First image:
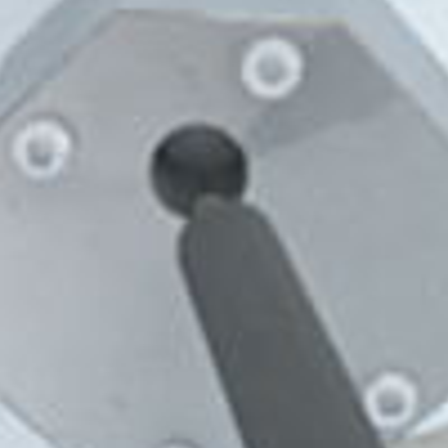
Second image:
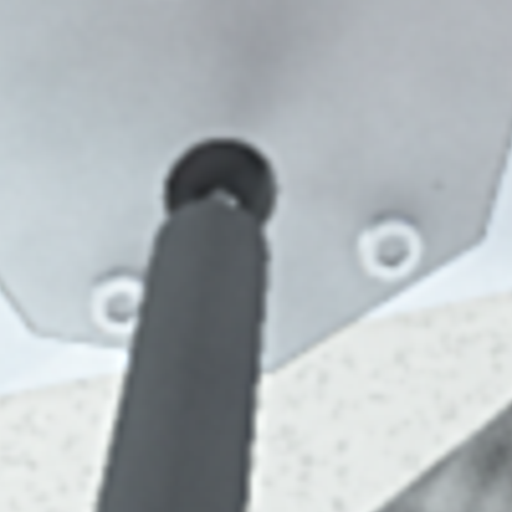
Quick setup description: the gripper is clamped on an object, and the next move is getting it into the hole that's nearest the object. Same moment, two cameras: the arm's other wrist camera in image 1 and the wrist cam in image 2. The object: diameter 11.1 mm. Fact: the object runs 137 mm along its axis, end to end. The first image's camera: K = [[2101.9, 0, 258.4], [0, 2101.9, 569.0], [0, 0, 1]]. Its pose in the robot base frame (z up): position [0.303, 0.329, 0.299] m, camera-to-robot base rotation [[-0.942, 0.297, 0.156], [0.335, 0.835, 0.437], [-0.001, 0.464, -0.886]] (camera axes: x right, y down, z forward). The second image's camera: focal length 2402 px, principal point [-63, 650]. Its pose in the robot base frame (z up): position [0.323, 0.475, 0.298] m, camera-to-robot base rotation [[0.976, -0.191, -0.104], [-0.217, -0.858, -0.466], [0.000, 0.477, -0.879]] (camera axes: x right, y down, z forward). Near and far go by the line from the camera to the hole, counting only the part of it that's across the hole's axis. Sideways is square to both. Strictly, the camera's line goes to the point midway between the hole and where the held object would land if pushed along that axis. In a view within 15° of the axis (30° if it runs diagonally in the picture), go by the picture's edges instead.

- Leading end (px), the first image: [205, 197]
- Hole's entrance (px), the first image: [199, 173]
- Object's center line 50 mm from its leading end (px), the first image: [270, 350]
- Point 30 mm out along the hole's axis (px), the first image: [191, 258]
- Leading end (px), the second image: [219, 193]
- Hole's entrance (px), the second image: [220, 194]
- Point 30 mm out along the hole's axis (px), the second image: [254, 296]
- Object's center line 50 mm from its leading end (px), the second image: [191, 380]
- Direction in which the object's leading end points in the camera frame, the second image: [0.15, -0.47, 0.87]
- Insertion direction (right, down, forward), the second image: [0.00, -0.48, 0.88]
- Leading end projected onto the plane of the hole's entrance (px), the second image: [215, 179]
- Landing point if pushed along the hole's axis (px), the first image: [205, 185]
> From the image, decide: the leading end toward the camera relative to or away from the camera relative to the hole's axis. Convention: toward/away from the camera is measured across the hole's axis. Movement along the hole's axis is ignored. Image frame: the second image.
Toward
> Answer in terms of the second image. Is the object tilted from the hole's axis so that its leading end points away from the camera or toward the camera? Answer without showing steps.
Away
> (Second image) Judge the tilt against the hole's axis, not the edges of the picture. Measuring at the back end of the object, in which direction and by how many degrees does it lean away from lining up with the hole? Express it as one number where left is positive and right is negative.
+8°
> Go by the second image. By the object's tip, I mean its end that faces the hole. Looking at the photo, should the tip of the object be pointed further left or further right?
It should be pointed further left.
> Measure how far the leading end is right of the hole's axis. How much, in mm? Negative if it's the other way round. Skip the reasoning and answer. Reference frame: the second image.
0
